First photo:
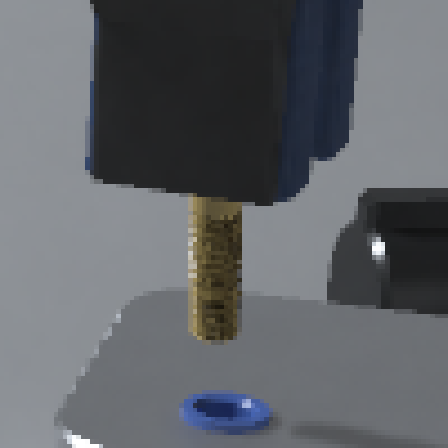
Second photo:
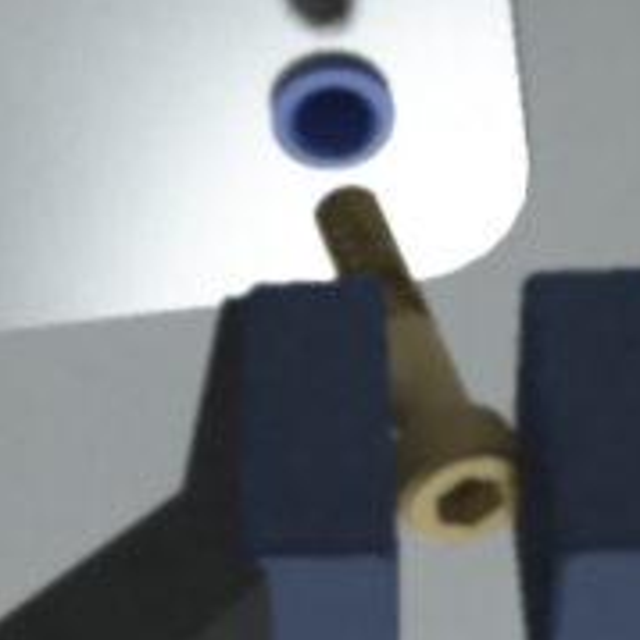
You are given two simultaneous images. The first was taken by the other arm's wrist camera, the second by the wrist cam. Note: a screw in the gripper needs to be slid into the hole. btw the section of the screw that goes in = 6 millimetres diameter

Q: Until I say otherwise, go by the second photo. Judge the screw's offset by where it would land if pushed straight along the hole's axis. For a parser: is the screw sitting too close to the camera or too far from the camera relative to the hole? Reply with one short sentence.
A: It is too far from the camera.
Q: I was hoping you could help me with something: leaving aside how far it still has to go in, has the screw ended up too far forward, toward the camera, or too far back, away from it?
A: back
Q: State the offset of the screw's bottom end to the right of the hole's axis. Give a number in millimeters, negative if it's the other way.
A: +1
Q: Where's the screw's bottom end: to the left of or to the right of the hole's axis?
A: Right
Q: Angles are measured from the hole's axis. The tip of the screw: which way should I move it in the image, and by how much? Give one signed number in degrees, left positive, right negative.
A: -13°
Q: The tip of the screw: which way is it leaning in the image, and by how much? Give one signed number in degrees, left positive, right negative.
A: 13°
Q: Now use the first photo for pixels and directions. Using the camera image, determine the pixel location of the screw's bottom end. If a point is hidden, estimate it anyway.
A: (215,331)
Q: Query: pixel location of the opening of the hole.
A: (226,407)
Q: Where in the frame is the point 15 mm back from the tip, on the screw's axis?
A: (216,220)
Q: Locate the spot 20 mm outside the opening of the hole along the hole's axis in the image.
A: (238,247)
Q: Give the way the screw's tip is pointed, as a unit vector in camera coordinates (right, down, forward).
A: [0.05, 0.85, 0.52]
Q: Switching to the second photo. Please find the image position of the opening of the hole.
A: (333,122)
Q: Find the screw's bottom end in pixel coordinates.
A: (345,209)
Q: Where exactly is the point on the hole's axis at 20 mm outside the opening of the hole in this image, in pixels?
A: (336,274)
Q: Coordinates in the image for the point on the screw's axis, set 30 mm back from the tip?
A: (453,464)
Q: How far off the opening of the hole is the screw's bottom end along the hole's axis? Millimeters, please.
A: 10 mm
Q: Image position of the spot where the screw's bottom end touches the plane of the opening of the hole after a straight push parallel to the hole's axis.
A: (343,140)
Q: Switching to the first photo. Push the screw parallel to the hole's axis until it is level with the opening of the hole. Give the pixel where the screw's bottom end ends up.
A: (209,407)
